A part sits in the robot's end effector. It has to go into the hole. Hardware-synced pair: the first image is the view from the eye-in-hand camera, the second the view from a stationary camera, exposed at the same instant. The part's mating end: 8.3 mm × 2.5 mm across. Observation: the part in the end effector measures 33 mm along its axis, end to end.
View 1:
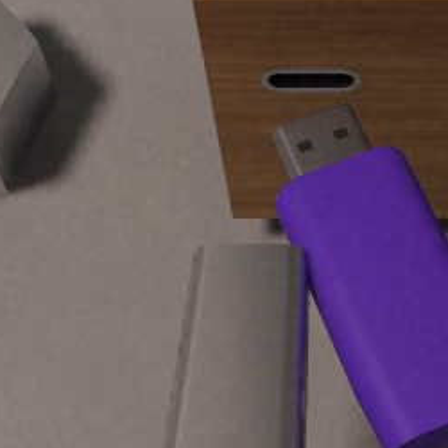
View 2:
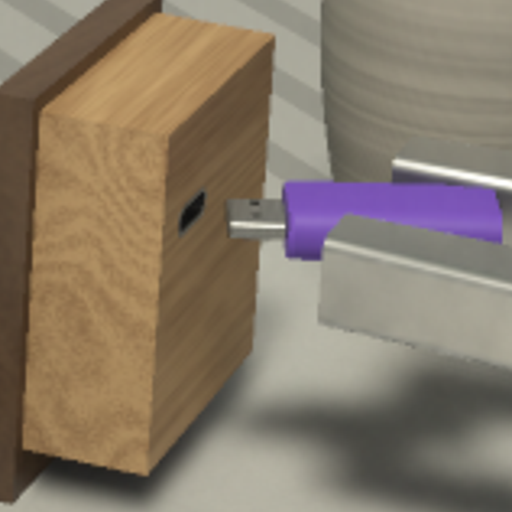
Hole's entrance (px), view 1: (311, 80)
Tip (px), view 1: (310, 118)
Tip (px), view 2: (227, 218)
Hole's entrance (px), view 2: (192, 212)
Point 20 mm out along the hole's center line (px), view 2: (349, 243)
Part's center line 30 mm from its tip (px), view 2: (473, 224)
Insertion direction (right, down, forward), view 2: [-0.96, -0.16, 0.24]
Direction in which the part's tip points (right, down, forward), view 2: [-0.99, -0.04, -0.14]
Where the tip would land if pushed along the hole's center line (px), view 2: (192, 211)
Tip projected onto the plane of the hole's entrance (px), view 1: (311, 79)

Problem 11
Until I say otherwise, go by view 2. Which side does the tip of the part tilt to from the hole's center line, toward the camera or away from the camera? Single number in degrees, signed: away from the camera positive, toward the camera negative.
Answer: -21

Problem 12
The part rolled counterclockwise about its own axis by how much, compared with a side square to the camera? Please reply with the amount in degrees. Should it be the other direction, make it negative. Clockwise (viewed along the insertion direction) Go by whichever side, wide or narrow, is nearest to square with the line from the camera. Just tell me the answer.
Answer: +23

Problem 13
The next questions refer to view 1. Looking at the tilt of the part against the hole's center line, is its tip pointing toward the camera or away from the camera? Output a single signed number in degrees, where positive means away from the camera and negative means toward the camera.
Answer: +1
